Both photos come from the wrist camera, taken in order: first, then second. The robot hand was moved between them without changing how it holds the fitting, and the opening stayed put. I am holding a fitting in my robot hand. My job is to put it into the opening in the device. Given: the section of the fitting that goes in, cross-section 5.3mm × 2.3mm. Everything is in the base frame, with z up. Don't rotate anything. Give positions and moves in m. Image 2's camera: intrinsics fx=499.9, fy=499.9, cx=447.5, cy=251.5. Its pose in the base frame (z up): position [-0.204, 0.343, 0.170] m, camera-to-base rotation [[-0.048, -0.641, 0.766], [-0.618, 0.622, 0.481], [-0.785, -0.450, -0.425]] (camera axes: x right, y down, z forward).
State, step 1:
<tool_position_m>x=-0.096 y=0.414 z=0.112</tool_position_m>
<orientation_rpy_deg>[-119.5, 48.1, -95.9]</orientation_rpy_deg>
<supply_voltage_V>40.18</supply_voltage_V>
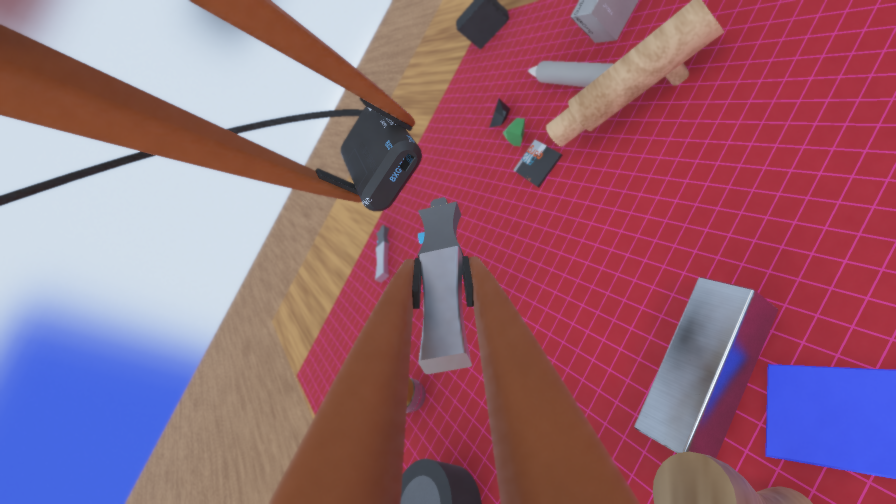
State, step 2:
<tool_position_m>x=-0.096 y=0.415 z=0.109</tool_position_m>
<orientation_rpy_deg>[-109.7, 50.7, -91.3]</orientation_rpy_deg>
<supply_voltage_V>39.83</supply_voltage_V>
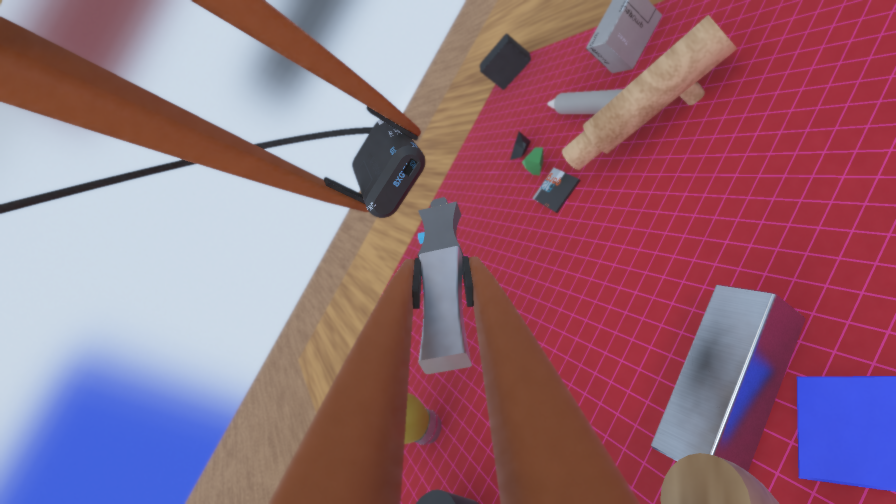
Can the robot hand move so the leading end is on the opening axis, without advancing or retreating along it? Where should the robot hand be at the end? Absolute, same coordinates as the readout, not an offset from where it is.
x=-0.096 y=0.414 z=0.116
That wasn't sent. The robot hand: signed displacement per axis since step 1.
x=0.000 y=0.001 z=-0.003
